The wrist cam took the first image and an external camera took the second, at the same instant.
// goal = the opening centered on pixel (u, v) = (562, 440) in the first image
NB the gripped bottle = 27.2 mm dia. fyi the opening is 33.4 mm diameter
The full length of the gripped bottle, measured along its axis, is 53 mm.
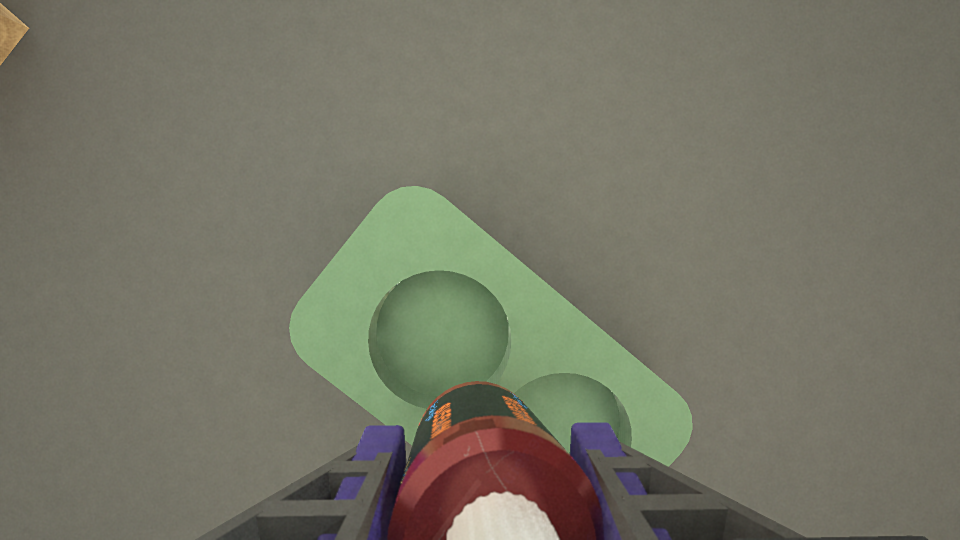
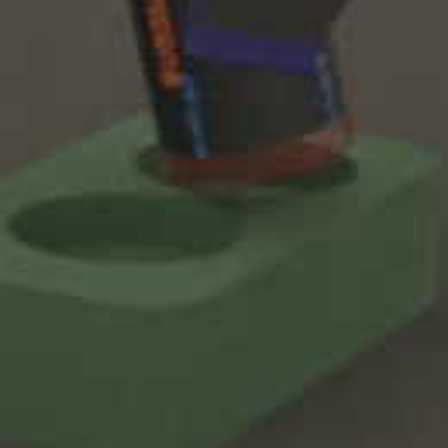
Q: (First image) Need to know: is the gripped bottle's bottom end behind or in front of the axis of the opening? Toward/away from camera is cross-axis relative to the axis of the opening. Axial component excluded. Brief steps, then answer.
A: The first image: leading end at (476, 442), opening at (562, 440)
The second image: leading end at (262, 167), opening at (245, 164)
Let g be the gap along the axis, d the offset away from the first image's camera, and s the offset to the right in the first image
s ≈ -19.6 mm
In the first image it looks -6.2 mm out along the axis: 0.53 g + 0.84 d + 0.15 s = -6.2
In the second image it looks -0.3 mm out along the axis: 0.96 g + 0.12 d + 0.24 s = -0.3
Solving: g = 5.5 mm, d = -7.4 mm
Final answer: in front

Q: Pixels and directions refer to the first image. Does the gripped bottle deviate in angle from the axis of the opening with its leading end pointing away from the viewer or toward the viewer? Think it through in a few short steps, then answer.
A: If it were straight, the gripped bottle would be seen about 30° from end-on
It's seen about 17° from end-on
Its tail end leans 30 - 17 = 13° toward the viewer, so its leading end points away from the viewer
Final answer: away

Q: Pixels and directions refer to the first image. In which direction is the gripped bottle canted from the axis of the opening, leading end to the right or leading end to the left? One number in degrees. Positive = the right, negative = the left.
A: -6
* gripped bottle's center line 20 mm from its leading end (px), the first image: (484, 478)
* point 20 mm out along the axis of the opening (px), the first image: (586, 497)
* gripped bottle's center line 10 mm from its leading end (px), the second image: (247, 99)
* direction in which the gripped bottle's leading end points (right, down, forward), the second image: [0.21, 0.97, 0.09]
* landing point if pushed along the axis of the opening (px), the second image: (261, 205)
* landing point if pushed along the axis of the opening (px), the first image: (476, 429)
